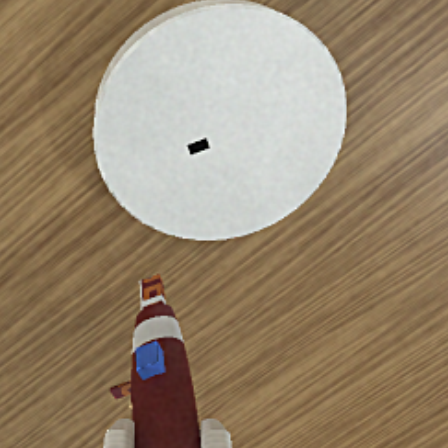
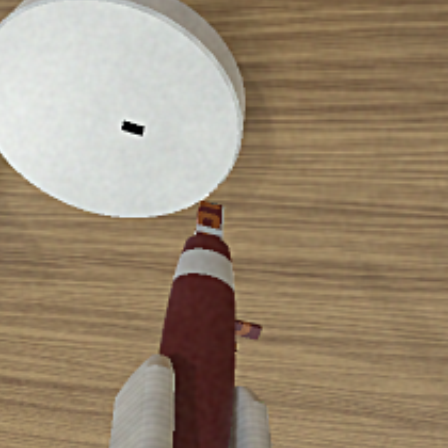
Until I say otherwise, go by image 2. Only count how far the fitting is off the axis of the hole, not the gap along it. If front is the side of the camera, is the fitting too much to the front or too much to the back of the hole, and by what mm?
Too much to the front, 10.4 mm.
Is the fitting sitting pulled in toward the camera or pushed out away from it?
Pulled in toward the camera, 10.4 mm.
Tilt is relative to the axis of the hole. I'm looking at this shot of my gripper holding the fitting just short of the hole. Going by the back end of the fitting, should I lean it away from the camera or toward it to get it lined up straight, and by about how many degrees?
Away from the camera, 3°
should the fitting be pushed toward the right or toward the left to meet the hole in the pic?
toward the left
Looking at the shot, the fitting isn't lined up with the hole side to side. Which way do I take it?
Left
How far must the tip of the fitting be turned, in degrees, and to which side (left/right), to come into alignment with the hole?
3 degrees, right
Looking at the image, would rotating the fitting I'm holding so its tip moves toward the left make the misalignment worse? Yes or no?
Yes
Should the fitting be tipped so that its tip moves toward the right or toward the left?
Its tip should move toward the right.
